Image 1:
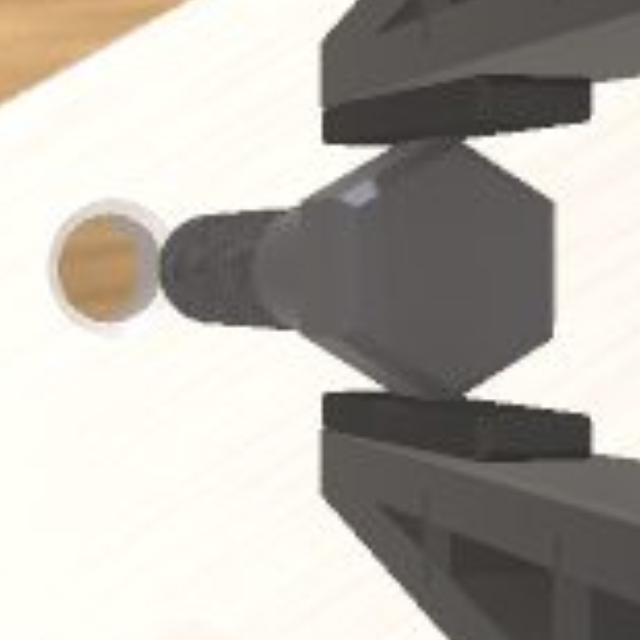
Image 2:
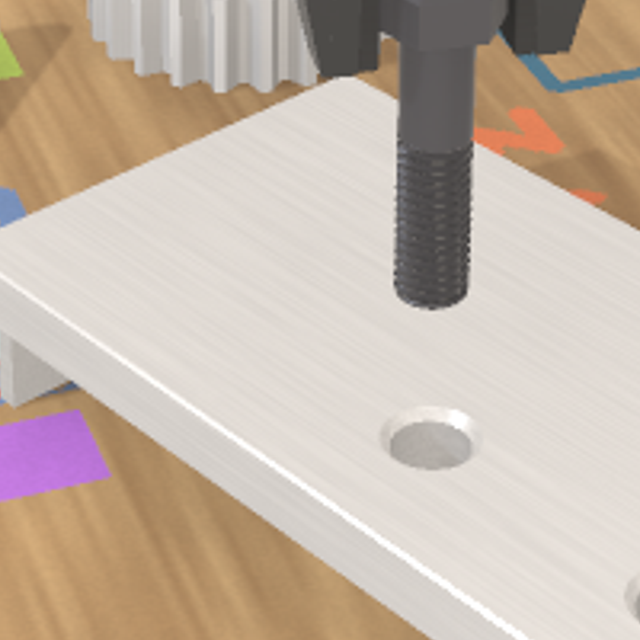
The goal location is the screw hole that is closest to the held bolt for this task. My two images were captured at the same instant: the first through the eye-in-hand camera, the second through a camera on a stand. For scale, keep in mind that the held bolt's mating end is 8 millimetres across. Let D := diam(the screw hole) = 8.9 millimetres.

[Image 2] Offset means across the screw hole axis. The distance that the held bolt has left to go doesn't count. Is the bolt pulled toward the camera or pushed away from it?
pushed
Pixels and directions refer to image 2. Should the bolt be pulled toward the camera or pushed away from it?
pulled
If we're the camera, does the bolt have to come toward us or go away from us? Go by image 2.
toward us
